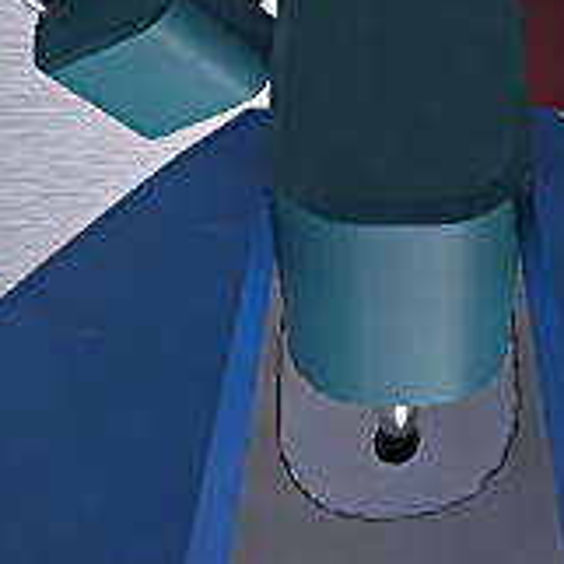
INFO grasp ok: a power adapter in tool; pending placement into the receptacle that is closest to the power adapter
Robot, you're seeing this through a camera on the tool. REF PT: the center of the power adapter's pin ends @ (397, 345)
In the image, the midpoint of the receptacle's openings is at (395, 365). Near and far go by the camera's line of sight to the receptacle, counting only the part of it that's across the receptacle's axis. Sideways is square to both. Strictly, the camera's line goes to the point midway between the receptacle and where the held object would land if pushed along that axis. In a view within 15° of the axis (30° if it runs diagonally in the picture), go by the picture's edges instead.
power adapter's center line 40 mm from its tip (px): (397, 114)
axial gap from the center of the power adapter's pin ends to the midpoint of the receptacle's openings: 10.8 mm
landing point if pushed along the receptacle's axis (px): (417, 380)
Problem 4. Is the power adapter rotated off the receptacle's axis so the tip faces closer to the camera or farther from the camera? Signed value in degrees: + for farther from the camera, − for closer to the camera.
-1.3
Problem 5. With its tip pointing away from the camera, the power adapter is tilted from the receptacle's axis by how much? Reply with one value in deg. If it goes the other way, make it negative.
-1.3
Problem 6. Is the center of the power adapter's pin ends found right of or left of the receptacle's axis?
right
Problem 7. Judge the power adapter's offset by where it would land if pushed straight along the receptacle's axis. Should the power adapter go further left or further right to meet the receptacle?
left
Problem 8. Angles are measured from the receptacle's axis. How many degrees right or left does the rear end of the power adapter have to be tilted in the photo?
15.1° left.
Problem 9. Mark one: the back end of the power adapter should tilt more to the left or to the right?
left
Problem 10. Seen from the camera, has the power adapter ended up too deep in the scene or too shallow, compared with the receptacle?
Too shallow
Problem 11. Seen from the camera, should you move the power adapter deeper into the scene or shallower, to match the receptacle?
Deeper
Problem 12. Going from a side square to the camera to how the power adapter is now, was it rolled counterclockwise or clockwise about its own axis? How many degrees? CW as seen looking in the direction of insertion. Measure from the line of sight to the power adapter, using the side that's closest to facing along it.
0.0 degrees
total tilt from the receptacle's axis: 15.2 degrees
